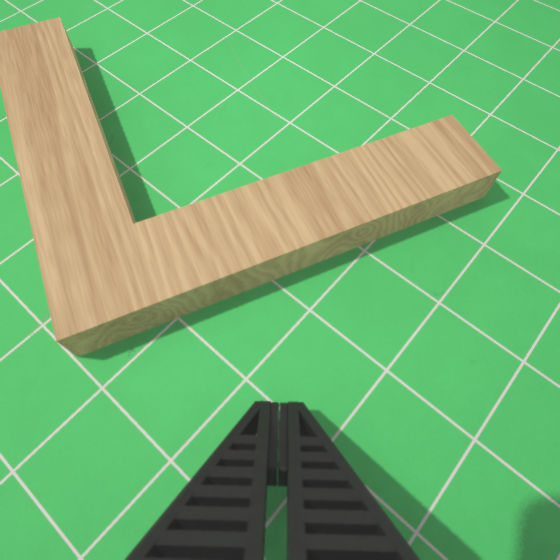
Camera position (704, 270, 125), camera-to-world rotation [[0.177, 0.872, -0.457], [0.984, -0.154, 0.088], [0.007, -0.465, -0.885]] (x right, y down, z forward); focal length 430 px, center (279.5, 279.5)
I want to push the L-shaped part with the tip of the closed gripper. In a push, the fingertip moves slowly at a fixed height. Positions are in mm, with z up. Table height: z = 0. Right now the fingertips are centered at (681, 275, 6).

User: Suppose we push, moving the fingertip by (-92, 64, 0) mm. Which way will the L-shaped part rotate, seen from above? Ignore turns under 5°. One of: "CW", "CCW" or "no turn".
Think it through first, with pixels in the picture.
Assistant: The push goes from (279, 409) to (401, 136).
In the picture, it goes mostly up.
The center of mass is at (178, 179).
The push's line passes right of the center of mass.
Pushing up, right of the center of mass, turns it counterclockwise.
Answer: CCW
